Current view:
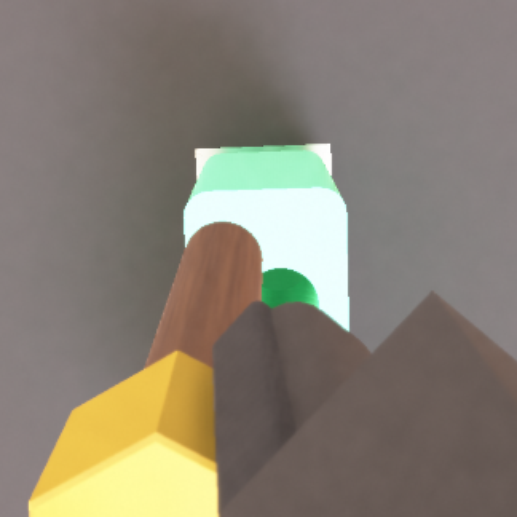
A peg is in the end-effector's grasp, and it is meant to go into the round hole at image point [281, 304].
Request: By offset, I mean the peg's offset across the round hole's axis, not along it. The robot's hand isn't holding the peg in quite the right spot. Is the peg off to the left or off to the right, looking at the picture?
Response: It's off to the left.
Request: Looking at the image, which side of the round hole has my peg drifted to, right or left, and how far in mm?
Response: Left, 11.3 mm
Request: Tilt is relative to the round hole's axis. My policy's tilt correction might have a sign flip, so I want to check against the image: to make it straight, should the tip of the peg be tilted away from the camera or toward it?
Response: The tip should be tilted away from the camera.
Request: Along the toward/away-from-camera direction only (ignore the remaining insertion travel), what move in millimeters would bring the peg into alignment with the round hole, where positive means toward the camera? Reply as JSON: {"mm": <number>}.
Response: {"mm": -15.5}
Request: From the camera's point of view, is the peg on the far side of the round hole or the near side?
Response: The near side
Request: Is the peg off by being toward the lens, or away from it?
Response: Toward the lens, 15.5 mm.
